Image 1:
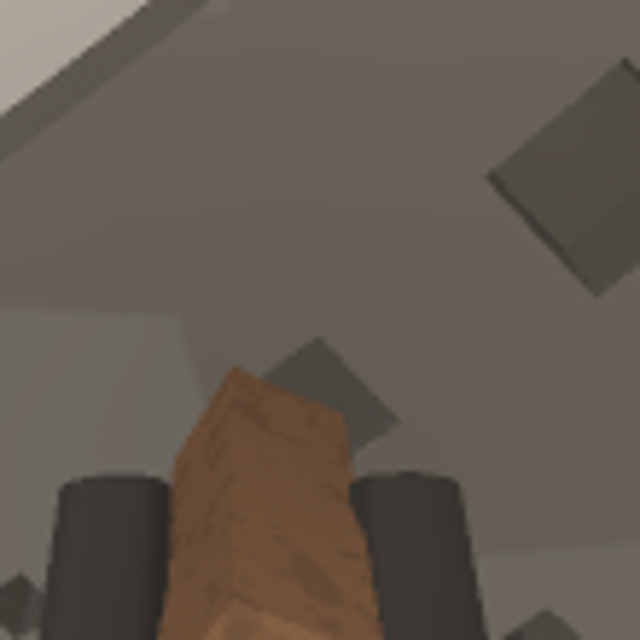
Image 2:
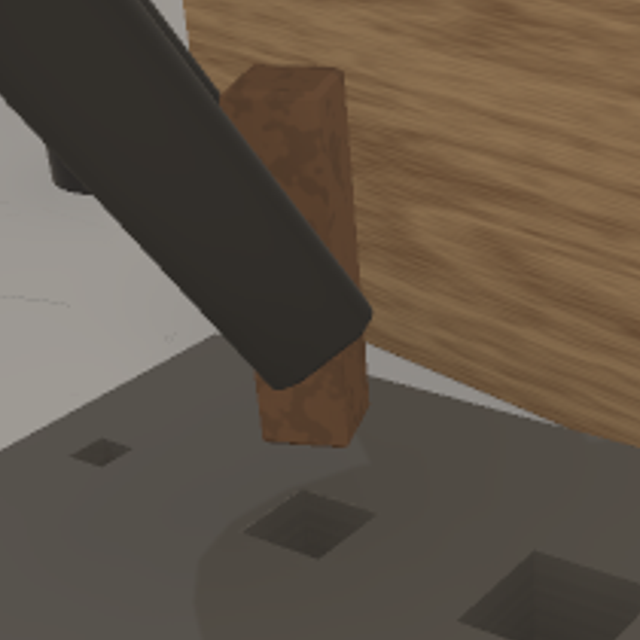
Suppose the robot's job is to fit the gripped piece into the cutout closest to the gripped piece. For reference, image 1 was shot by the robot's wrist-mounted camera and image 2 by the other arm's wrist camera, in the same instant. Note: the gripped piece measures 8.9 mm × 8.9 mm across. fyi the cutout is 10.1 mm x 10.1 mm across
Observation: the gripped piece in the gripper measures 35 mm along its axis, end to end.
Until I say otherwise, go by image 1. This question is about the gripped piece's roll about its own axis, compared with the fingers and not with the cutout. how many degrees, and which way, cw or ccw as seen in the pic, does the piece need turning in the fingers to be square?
28° ccw
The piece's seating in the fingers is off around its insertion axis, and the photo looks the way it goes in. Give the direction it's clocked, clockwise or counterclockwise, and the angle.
clockwise, 28°
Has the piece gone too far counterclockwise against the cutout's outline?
Yes
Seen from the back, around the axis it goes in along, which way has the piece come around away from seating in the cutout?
Counterclockwise
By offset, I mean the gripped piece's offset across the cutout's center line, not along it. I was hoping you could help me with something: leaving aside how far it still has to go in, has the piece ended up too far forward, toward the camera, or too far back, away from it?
forward
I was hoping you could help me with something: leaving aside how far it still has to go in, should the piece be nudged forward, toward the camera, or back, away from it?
back
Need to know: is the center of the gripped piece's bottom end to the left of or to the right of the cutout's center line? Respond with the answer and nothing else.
Left
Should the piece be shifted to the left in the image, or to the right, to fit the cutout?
It should be shifted to the right.
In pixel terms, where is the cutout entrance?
(308, 417)
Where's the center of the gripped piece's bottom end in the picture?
(258, 434)
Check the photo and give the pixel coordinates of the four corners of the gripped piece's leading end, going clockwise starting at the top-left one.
(235, 372), (331, 414), (280, 494), (185, 453)
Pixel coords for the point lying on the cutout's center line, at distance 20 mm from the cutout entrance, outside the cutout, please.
(317, 533)
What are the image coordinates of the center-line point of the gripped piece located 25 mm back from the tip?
(264, 604)
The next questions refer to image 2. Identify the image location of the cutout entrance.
(309, 522)
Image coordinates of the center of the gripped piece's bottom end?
(317, 427)
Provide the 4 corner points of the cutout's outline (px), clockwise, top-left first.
(240, 531), (302, 488), (378, 512), (318, 558)
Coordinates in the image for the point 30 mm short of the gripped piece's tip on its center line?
(287, 132)
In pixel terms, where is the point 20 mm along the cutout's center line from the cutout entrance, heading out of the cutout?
(289, 343)
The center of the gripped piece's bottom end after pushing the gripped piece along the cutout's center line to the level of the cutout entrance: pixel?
(325, 499)
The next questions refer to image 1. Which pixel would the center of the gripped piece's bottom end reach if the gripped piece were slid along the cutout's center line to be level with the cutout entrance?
(258, 390)
